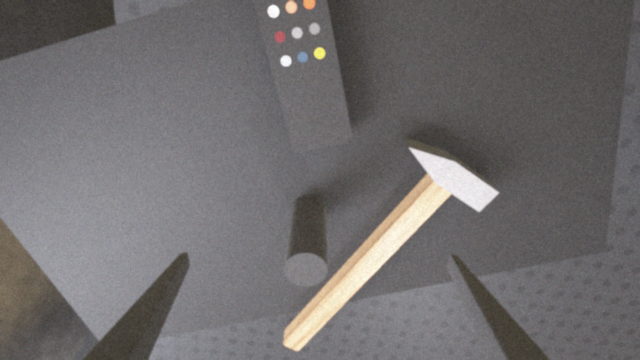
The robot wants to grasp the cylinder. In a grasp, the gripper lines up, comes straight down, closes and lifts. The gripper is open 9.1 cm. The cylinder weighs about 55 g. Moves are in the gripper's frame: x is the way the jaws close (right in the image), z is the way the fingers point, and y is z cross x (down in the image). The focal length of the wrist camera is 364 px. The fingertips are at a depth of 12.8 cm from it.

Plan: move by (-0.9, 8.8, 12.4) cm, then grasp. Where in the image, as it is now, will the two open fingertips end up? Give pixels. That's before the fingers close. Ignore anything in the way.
(246, 244) and (365, 244)

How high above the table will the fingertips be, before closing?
5.8 cm

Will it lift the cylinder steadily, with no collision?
Yes.

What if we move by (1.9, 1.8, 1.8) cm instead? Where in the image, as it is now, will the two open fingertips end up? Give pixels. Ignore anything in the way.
(256, 265) and (473, 266)

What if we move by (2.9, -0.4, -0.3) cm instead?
(268, 256) and (538, 258)

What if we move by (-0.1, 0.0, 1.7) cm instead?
(199, 229) and (431, 231)
